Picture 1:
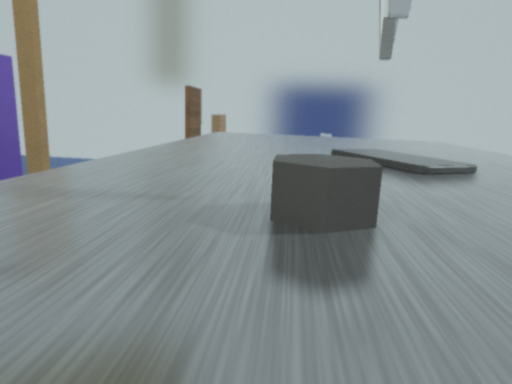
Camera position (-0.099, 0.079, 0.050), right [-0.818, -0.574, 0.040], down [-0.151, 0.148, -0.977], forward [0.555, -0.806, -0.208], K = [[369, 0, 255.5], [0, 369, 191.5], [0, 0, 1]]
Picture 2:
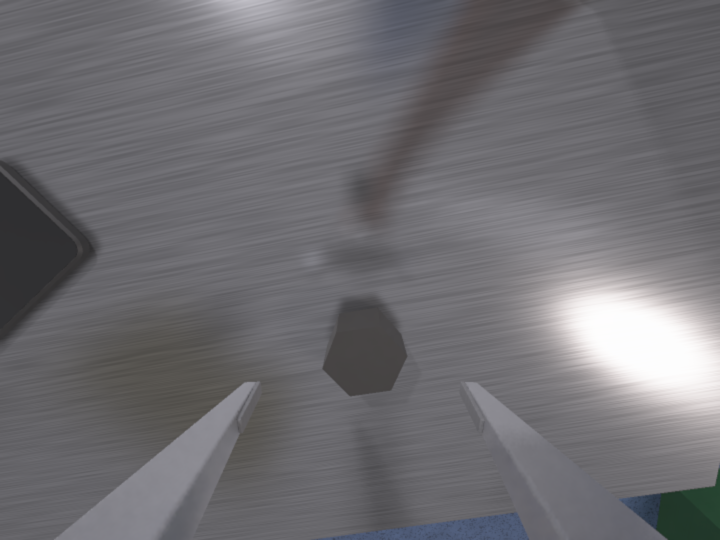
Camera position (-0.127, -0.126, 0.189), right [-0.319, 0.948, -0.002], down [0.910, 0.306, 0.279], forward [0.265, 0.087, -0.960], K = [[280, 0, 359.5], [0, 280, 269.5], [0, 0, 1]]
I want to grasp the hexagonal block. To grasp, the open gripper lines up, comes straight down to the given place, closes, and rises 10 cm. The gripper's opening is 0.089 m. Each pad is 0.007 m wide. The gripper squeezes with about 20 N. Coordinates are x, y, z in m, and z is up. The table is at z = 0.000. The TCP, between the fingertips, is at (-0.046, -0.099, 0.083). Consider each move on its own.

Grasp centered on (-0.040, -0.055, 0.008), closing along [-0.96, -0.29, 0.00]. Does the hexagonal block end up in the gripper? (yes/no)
no

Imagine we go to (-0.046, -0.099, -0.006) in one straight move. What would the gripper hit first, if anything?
The table

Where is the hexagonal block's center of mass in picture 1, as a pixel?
(322, 188)

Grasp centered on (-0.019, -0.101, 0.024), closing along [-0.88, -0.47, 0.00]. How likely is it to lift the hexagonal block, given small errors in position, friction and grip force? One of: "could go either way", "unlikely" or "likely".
likely

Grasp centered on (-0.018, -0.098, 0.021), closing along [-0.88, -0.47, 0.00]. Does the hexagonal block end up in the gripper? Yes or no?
Yes

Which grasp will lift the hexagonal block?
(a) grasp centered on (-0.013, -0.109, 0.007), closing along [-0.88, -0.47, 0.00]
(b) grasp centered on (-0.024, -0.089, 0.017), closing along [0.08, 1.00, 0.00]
(b)

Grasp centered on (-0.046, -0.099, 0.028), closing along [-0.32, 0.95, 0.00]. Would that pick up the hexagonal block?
No

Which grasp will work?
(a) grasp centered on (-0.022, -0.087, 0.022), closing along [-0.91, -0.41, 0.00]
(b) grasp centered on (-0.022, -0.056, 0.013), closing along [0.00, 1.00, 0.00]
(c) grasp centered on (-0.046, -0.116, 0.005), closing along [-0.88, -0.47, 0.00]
(a)

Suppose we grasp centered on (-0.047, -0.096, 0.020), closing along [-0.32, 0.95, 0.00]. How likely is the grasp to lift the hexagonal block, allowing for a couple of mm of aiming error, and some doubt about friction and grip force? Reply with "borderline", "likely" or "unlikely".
borderline
